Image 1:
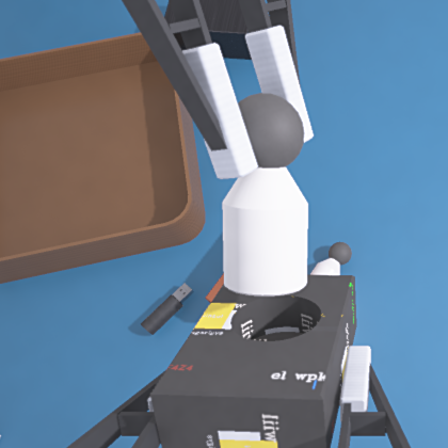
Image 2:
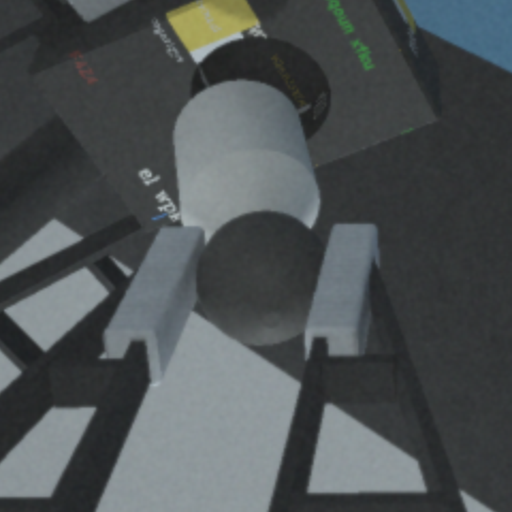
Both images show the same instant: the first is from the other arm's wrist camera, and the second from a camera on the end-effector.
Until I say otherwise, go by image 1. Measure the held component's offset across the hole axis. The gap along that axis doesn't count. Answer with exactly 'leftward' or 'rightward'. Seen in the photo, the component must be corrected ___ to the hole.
rightward

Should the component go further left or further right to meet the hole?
right

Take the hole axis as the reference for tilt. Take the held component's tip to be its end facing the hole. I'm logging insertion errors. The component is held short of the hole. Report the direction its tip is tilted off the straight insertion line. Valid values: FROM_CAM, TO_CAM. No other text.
TO_CAM

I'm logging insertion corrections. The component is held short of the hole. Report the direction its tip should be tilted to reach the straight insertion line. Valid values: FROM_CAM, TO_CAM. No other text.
FROM_CAM

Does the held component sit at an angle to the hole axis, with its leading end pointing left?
Yes

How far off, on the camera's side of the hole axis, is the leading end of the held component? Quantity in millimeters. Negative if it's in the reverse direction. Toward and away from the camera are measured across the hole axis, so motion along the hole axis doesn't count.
1.9

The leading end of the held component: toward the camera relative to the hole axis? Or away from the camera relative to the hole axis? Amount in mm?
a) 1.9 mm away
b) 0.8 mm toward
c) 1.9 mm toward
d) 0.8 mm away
c
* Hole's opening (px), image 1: (276, 316)
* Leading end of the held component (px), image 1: (265, 284)
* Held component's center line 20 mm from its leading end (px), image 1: (265, 199)
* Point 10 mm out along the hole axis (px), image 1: (272, 280)
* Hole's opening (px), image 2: (261, 96)
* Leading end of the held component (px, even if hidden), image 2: (238, 133)
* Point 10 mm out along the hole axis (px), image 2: (255, 132)
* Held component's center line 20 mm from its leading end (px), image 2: (251, 209)
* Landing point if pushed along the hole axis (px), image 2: (244, 96)
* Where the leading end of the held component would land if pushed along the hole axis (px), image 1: (269, 321)

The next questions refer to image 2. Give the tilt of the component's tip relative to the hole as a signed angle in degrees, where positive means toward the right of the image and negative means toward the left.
-11°

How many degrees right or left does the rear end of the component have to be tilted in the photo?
11° left.
